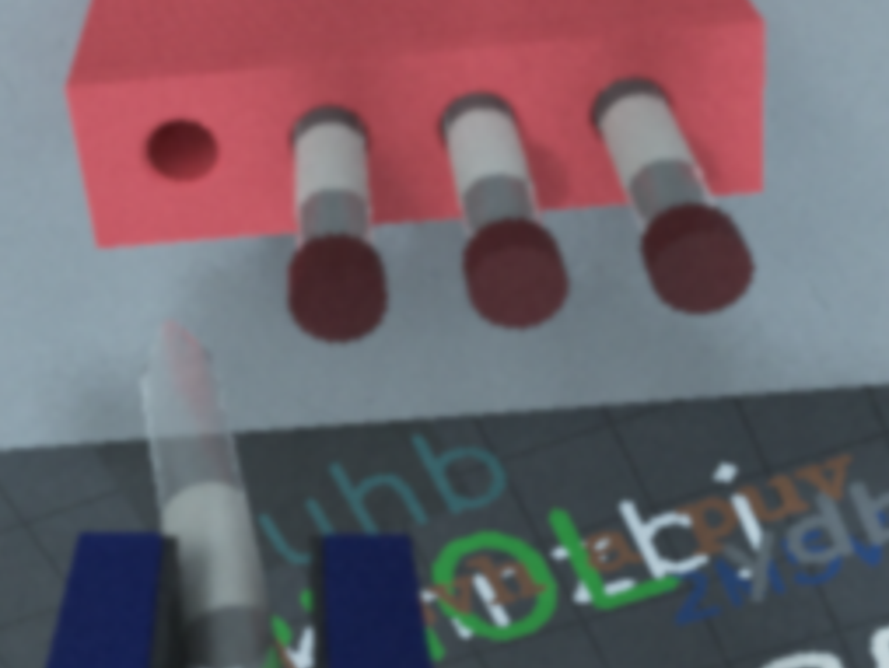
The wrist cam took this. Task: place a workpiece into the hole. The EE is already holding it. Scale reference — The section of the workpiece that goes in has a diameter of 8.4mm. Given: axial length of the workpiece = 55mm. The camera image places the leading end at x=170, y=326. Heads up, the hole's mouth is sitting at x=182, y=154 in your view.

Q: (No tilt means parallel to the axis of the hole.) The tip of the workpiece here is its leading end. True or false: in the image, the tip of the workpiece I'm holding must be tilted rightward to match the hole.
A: True
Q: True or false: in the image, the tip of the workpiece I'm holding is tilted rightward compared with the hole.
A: False
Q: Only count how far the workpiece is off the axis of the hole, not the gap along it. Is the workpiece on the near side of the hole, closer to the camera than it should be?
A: No
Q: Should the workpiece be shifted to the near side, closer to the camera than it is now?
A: Yes
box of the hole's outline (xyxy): [145, 122, 218, 185]
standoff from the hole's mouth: 19 mm
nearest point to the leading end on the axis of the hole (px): x=170, y=247
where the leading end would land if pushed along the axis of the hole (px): x=182, y=227
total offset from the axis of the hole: 11 mm
